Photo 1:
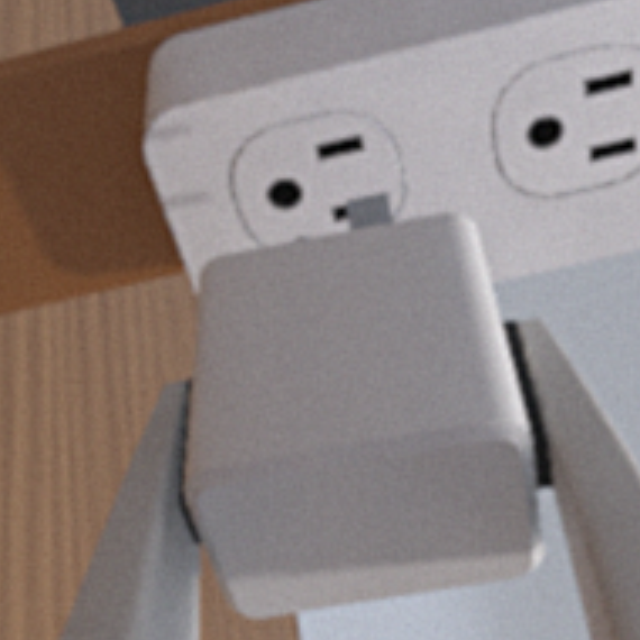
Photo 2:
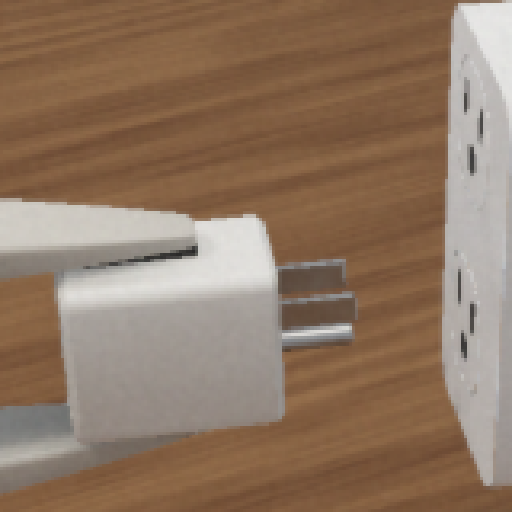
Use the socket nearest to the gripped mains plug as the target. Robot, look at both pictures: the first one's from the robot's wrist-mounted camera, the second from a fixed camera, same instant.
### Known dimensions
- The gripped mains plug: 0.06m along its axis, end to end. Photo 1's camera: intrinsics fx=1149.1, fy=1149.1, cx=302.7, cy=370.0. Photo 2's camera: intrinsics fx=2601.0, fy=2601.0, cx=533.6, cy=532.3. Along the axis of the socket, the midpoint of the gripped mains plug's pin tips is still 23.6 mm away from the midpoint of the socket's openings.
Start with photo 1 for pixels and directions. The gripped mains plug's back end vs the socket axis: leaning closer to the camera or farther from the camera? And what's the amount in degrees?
1° closer

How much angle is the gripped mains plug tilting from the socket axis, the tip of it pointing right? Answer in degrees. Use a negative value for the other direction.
2

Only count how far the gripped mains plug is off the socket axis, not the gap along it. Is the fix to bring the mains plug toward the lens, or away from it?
Away from the lens, 4.5 mm.

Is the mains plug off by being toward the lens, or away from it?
Toward the lens, 4.5 mm.

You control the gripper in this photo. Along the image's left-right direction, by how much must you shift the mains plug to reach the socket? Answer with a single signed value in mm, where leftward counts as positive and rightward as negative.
+2.4 mm

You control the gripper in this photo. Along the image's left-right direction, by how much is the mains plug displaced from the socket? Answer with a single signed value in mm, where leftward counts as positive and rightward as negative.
-2.4 mm
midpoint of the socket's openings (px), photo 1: (318, 186)
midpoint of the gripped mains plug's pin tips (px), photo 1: (341, 240)
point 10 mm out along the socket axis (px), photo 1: (322, 218)
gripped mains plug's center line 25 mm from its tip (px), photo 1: (351, 341)
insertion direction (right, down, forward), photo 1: [-0.07, -0.65, 0.76]
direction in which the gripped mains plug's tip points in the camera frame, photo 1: [-0.03, -0.64, 0.77]
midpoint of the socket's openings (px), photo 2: (464, 322)
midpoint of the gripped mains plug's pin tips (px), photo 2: (351, 310)
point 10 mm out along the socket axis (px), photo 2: (418, 326)
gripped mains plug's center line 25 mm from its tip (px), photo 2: (232, 323)
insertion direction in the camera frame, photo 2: [0.97, -0.11, 0.22]
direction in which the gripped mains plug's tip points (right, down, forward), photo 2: [0.98, -0.12, 0.18]
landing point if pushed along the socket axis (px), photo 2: (460, 300)
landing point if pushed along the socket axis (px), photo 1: (328, 161)

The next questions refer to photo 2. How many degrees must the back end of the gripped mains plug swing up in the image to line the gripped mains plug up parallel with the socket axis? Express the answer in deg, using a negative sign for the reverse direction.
1

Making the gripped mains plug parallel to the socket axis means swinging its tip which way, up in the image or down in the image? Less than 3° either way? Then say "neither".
neither

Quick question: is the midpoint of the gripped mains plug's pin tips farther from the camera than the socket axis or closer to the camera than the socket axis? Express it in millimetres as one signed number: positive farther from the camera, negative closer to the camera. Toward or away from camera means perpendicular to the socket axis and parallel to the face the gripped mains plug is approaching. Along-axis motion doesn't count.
2.0
